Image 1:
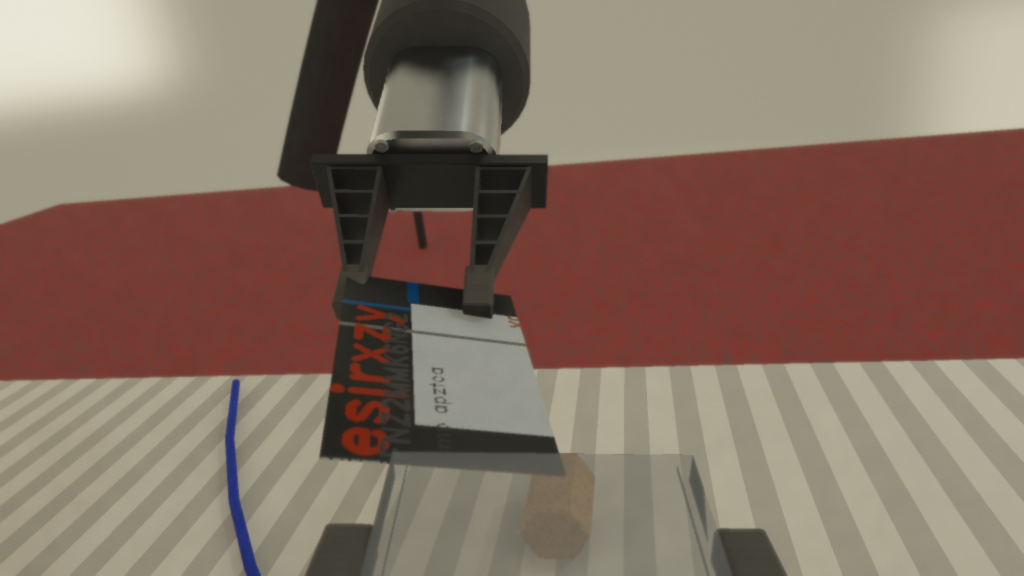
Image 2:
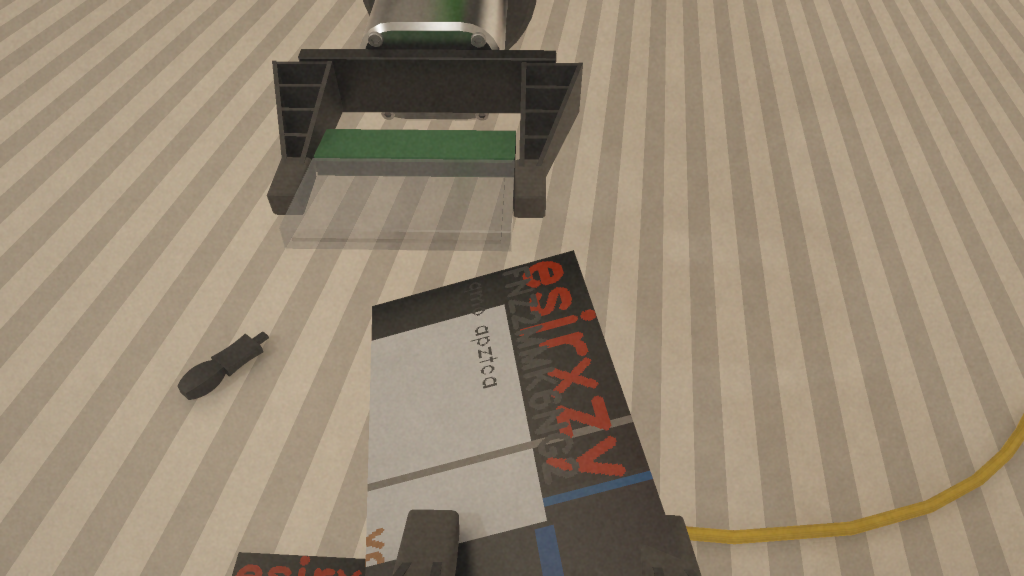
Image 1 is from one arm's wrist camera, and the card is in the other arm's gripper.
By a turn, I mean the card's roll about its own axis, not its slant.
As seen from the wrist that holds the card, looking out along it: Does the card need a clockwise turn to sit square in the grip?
Yes

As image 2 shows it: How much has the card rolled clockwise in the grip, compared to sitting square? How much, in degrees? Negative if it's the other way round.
-13

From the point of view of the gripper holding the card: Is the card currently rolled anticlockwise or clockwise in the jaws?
Anticlockwise

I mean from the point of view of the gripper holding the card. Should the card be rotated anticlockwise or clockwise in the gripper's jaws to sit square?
Clockwise
